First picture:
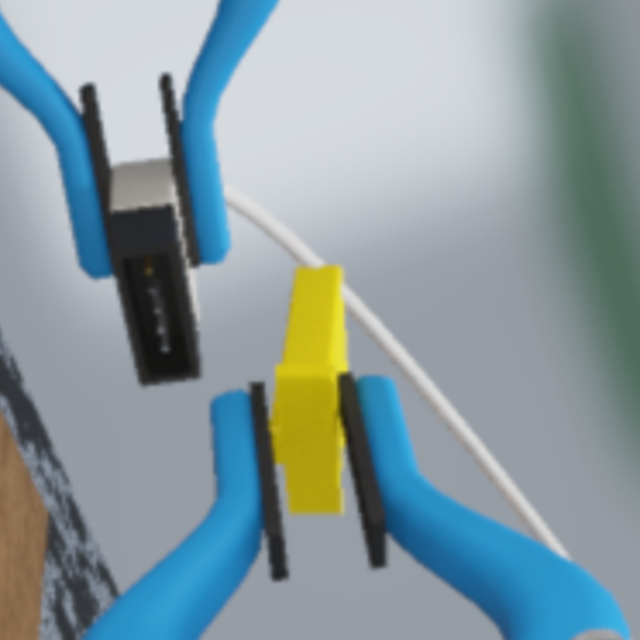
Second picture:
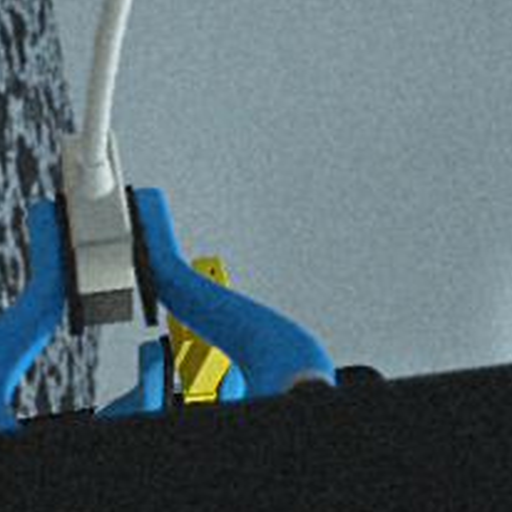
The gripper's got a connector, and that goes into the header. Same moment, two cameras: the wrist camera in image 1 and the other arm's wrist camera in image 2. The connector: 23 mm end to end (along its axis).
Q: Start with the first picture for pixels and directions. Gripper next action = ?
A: Tilt the connector's back end 10° to the right, pivoting on its leading end. Move the connector 20 mm to the left and 3 mm further from the camera. Then push it straight in.
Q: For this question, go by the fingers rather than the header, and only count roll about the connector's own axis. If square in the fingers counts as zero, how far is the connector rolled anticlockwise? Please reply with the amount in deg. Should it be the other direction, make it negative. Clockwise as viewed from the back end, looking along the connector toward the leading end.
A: 0
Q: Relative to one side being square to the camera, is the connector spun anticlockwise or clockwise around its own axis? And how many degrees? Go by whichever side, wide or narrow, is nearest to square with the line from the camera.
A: Anticlockwise, 8°
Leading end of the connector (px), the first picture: (322, 328)
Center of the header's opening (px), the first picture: (157, 317)
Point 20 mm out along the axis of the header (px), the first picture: (159, 412)
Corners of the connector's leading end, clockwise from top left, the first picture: (294, 264), (341, 264), (348, 386), (304, 387)
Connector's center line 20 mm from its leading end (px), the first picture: (311, 433)
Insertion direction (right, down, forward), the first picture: [-0.13, -0.66, 0.74]
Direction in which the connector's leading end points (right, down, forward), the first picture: [0.04, -0.67, 0.74]
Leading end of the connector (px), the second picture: (217, 298)
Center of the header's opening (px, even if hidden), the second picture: (99, 269)
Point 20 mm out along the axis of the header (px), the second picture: (103, 325)
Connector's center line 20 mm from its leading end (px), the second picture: (191, 349)
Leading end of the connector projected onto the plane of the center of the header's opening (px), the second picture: (222, 266)
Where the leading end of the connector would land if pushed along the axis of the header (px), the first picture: (312, 281)
